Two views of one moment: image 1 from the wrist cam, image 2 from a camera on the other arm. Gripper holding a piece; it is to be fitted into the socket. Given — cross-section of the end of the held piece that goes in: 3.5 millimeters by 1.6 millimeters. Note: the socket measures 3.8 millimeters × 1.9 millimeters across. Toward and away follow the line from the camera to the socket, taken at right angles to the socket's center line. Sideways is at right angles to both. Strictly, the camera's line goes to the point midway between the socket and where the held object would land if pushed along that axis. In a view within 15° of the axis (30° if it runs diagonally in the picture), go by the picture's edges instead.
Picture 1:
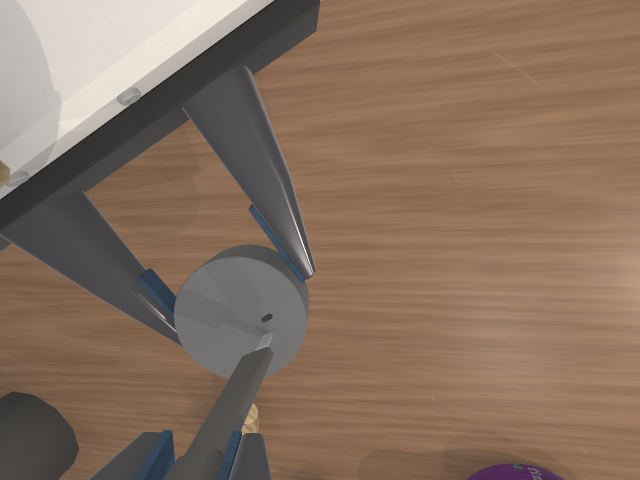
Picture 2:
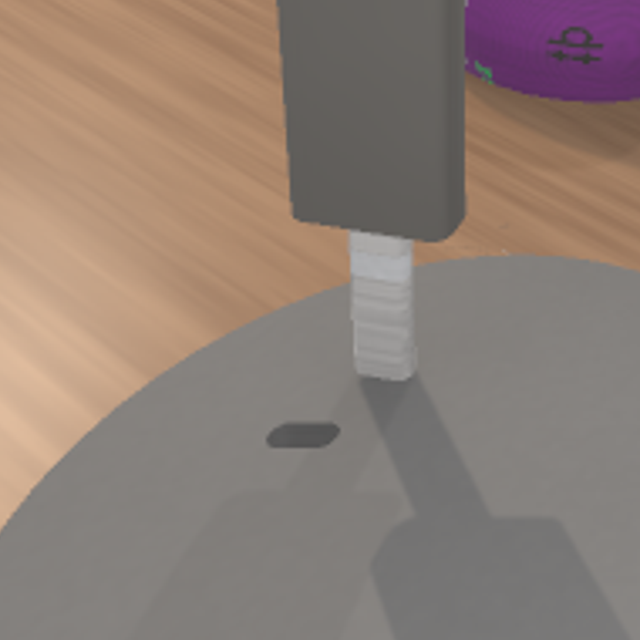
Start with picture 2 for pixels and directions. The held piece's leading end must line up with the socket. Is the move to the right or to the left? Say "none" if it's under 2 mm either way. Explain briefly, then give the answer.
Tip at (385, 368), socket at (303, 435)
Gap along the axis ≈ 0.3 mm
Pushed straight in, it lands at (386, 373)
Its miss has a component of 93.2 px to the right
Scale that way ≈ 19.86 px/mm
Offset = 93.2 / 19.86 = 4.7 mm
Final answer: Left

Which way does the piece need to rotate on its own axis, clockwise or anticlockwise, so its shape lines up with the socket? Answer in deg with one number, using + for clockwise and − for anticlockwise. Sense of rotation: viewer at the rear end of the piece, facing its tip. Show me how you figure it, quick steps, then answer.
Across its tip, its midline runs from (357, 364) to (413, 373)
Matched to the socket, that would run from (355, 366) to (415, 371)
So it's rolled about 6° clockwise
Final answer: -6

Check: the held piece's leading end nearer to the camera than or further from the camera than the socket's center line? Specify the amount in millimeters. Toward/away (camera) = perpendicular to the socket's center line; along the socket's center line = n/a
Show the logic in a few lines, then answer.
Picture 2: tip at (385, 368), socket at (303, 435)
Picture 1: tip at (268, 335), socket at (266, 318)
Let g be the gap along the axis, d the offset away from picture 2's camera, and s the offset to the right in picture 2
s ≈ 4.7 mm
In picture 2 it looks 2.0 mm out along the axis: 0.77 g + 0.64 d - 0.03 s = 2.0
In picture 1 it looks 2.5 mm across the axis (right is positive): 0.99 d - 0.1 s = 2.5
Solving: g = 0.3 mm, d = 3.0 mm
Final answer: Further, 3.0 mm

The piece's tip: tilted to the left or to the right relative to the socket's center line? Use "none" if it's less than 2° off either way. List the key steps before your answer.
Tip at (385, 368)
20 mm back along its center line: (374, 66)
If it were straight, that would be at (337, 62)
The difference has a component of 34.3 px to the right
At about 20.67 px/mm, that's 34.3 / 20.67 = 1.7 mm
Its rear end leans asin(1.7 / 20) = 5° that way, so its tip points to the left
Final answer: Left

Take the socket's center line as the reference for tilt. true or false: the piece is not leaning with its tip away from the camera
false

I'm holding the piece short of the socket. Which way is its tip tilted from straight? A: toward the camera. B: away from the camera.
B
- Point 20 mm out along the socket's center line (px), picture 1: (251, 354)
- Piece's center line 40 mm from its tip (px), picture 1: (210, 449)
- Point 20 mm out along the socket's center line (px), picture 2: (241, 112)
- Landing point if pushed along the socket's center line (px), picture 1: (268, 335)
